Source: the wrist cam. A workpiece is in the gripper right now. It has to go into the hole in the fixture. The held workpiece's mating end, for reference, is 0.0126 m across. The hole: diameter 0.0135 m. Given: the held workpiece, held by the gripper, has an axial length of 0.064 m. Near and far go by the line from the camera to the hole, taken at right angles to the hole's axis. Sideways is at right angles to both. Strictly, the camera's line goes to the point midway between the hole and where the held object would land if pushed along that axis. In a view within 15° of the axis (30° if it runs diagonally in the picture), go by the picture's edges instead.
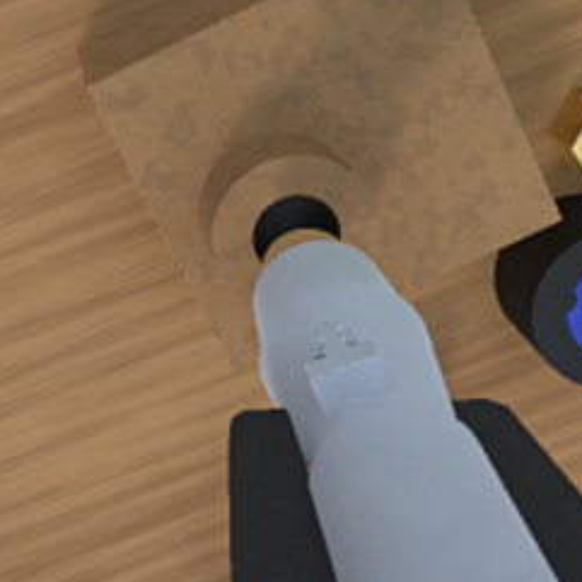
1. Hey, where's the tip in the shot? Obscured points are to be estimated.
(304, 266)
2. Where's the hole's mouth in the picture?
(296, 236)
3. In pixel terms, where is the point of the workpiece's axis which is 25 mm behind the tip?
(355, 382)
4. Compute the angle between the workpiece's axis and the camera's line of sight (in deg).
34
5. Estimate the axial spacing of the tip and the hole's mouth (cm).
0.65
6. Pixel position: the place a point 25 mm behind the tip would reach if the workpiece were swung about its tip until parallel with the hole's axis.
(366, 368)
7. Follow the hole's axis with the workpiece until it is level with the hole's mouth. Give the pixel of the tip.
(292, 245)
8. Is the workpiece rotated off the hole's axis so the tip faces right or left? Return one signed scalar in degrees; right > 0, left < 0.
5
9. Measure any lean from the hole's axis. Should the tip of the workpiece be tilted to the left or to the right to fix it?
The tip should be tilted to the left.
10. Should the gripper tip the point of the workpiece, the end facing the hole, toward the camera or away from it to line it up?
Away from it
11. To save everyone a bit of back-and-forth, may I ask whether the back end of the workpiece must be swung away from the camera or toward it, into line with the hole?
Toward
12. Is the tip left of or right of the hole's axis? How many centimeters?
0.13 cm left
